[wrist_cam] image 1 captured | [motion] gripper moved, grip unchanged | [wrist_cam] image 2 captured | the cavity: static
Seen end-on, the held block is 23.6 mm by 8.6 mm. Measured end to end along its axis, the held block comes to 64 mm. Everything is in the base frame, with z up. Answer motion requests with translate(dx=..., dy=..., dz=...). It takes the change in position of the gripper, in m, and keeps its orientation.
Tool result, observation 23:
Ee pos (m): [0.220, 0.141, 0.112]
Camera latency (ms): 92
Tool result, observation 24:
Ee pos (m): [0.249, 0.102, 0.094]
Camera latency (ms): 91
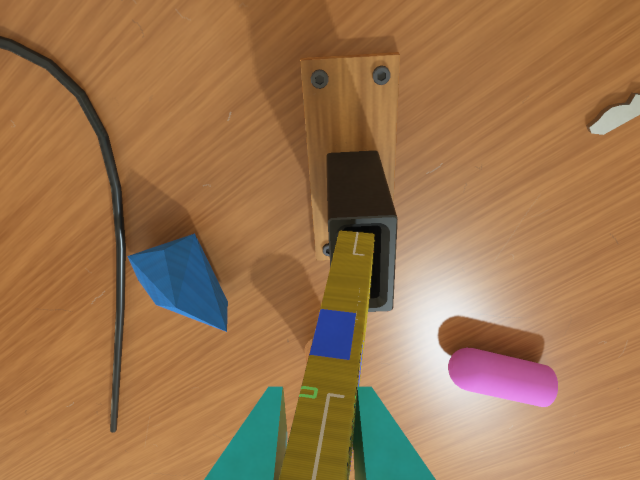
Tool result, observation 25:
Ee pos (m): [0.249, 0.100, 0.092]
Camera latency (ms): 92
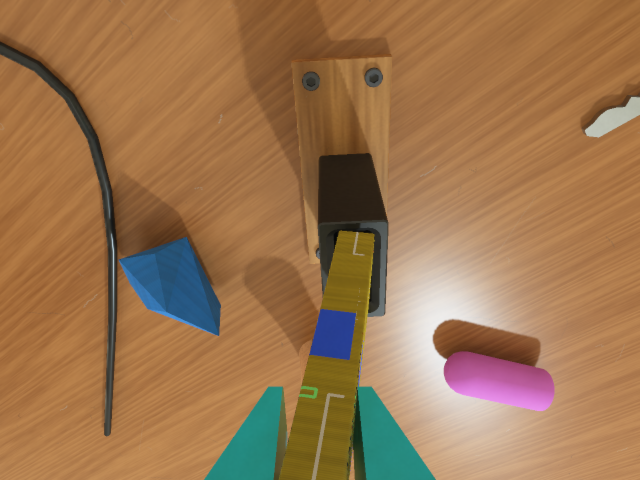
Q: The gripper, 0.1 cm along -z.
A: translate(dx=0.000, dy=0.000, dz=-0.001)

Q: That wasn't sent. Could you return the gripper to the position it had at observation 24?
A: translate(dx=0.000, dy=0.002, dz=0.002)
